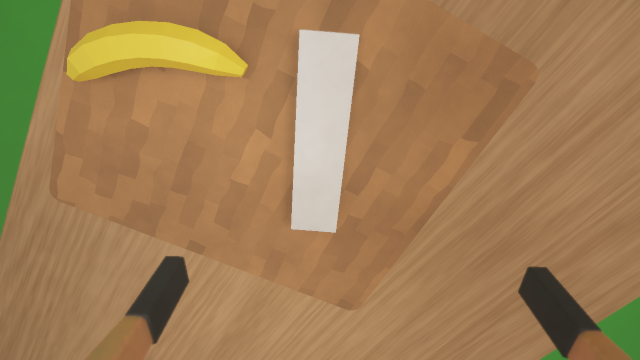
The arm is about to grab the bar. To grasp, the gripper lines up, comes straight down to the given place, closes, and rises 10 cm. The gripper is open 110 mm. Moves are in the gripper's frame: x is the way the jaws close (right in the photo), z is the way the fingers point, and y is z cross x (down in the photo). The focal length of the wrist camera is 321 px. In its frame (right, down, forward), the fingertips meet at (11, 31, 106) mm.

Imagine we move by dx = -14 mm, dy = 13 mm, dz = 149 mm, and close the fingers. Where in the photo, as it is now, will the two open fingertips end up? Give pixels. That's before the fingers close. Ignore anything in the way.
(249, 145) and (393, 148)

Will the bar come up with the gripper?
No.

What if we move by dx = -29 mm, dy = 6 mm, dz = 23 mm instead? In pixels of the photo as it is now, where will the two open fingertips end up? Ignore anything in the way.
(140, 239) and (412, 246)

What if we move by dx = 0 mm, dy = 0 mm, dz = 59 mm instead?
(234, 186) and (457, 192)

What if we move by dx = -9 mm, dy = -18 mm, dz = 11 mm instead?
(164, 203) and (492, 212)

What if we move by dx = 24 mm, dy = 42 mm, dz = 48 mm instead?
(282, 268) and (493, 274)

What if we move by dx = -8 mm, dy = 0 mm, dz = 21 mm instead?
(188, 231) and (472, 239)

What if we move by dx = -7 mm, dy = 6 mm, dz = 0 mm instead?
(169, 281) and (495, 291)
